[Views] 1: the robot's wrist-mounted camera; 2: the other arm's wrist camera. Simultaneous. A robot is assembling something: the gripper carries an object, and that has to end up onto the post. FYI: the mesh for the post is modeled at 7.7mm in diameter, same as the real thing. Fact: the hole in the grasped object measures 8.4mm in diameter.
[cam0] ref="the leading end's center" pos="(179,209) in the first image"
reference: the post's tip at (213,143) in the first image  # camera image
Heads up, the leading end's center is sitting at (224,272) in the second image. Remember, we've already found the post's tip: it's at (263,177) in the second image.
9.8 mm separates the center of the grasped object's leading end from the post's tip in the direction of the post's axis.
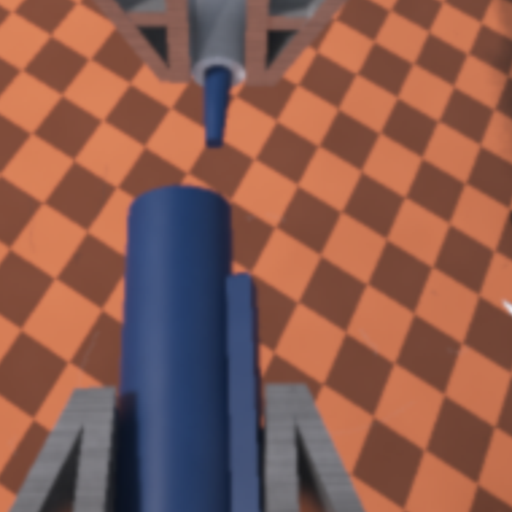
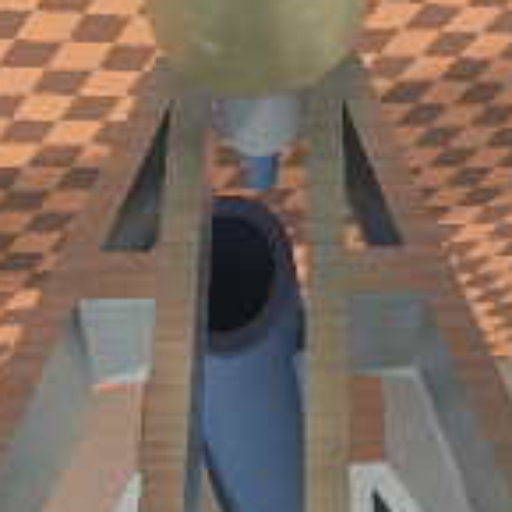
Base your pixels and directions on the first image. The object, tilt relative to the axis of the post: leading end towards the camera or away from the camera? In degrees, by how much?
3° towards
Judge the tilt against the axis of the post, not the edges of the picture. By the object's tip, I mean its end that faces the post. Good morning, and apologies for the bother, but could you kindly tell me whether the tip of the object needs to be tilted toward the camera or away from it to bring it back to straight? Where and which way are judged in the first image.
Away
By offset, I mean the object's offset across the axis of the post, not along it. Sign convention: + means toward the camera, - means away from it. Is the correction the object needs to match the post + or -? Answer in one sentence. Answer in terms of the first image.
The correction is -.
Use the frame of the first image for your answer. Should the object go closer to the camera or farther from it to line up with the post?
Farther
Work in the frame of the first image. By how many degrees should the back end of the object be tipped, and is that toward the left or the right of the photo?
4°, toward the left.
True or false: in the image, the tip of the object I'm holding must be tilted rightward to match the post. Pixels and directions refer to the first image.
True
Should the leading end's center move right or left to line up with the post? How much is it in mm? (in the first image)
3 mm right
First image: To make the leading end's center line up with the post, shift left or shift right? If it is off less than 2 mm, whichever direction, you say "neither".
Right
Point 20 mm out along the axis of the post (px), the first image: (203,311)
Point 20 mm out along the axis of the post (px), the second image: (266,298)
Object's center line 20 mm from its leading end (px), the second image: (247,368)
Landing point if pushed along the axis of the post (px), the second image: (220,210)
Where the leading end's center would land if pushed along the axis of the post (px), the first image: (186,131)
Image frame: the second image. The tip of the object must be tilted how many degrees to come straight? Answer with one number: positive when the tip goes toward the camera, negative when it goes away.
-2°
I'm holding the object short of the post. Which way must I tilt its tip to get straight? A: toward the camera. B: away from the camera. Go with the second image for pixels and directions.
B
